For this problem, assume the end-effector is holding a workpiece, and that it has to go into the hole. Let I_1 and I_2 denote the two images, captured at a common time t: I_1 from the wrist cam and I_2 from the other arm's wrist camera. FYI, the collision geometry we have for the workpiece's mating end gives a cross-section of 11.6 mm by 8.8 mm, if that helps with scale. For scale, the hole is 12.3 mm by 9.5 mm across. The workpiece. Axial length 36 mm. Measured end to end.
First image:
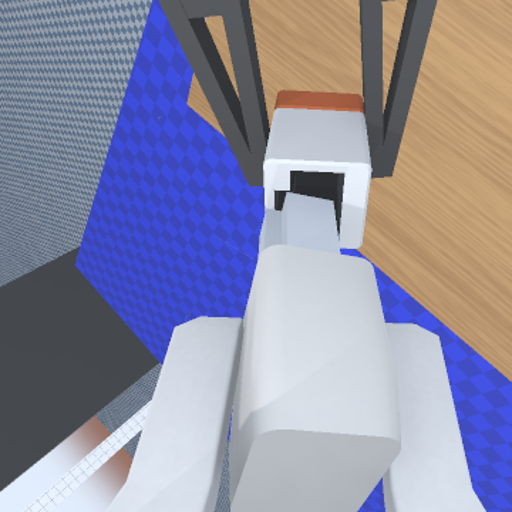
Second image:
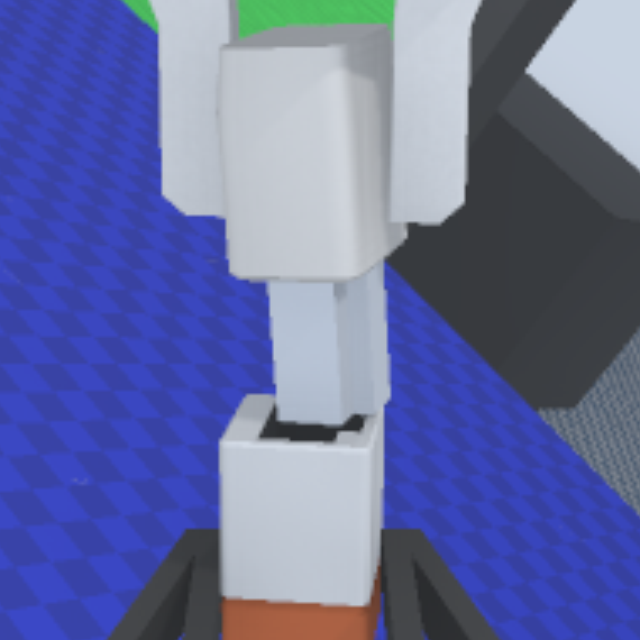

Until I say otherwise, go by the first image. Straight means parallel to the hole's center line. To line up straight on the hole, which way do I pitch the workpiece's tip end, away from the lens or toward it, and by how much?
Toward the lens, 2°
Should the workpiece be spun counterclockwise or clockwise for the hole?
Counterclockwise
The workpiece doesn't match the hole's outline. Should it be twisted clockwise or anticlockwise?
anticlockwise
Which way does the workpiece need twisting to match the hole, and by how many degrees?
Counterclockwise, 13°
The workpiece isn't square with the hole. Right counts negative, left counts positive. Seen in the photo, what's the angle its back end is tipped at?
-4°
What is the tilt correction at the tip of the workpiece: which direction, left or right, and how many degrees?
Right, 4°
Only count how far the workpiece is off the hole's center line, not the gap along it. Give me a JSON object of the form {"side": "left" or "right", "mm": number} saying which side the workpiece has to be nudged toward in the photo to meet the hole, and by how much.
{"side": "right", "mm": 2.1}
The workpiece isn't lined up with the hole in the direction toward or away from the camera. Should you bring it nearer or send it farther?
Nearer
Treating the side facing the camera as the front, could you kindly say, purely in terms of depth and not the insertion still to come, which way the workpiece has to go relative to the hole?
Toward the front
